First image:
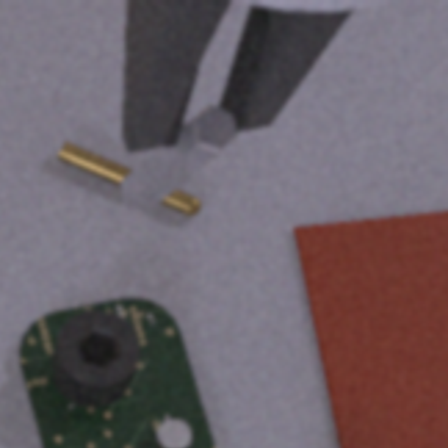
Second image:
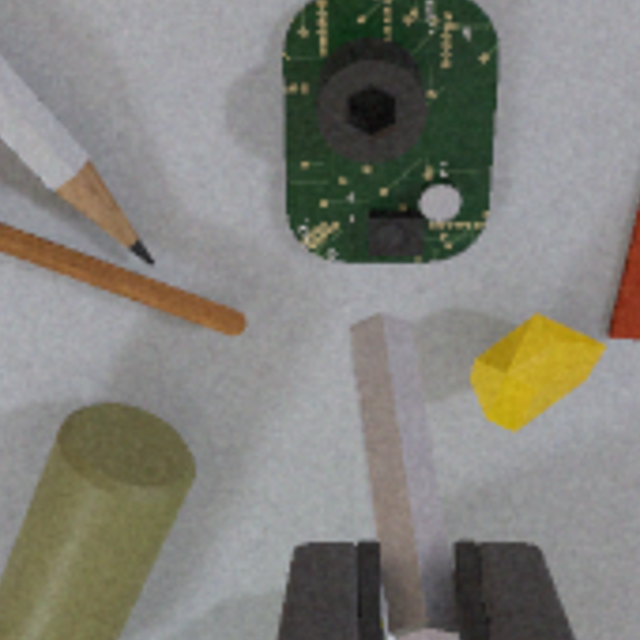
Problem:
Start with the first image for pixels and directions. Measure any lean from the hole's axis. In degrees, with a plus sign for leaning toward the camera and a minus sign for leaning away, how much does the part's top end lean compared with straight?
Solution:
+13.1°
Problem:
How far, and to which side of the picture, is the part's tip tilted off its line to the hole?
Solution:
12.8° to the left
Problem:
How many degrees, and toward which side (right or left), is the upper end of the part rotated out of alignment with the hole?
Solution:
12.8° to the right
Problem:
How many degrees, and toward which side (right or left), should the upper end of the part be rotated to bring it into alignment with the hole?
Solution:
12.8° to the left
